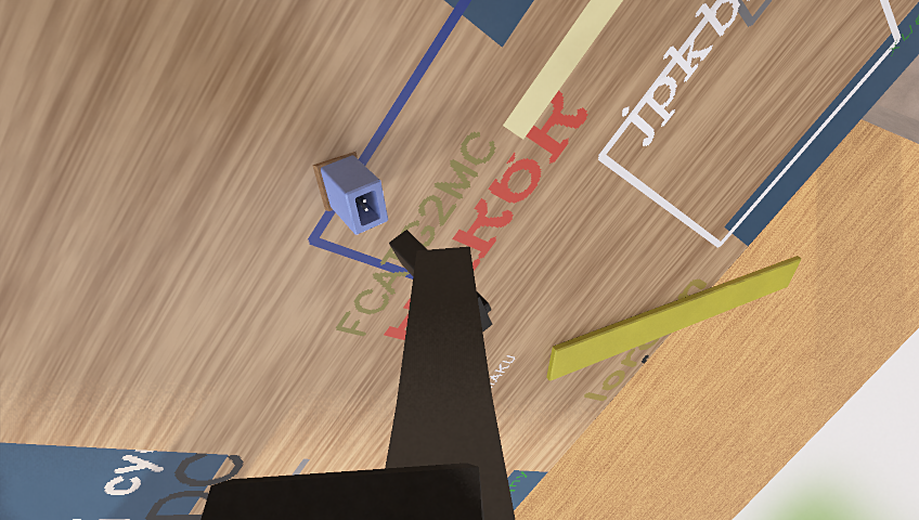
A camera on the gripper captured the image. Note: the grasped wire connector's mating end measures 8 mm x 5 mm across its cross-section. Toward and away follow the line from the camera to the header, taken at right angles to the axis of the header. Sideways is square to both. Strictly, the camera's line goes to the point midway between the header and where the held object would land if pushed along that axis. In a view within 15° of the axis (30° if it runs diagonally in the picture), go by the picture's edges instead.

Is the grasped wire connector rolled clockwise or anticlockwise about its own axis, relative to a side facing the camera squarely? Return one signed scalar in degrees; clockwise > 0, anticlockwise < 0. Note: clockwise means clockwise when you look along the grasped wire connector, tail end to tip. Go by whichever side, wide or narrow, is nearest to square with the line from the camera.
10
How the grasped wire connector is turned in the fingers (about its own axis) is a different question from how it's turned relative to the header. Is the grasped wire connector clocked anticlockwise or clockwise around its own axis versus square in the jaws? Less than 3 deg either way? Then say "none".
Anticlockwise
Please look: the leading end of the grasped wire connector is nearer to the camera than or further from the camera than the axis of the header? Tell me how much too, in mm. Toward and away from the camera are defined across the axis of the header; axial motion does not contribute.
1.4 mm further
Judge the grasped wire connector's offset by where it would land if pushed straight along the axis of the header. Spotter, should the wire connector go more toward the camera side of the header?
Yes
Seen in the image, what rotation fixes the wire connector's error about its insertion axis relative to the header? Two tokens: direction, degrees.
clockwise 15
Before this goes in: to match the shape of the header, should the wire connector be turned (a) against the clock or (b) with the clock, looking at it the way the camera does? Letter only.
b
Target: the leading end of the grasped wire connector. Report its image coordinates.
(403,246)
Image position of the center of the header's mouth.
(368,208)
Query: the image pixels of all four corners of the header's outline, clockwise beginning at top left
(354,198), (375,189), (381,218), (361,226)
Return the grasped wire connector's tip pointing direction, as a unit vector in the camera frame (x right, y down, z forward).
[-0.55, -0.52, 0.65]
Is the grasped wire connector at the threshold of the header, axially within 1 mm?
No
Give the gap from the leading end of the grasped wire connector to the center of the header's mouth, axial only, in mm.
16.0
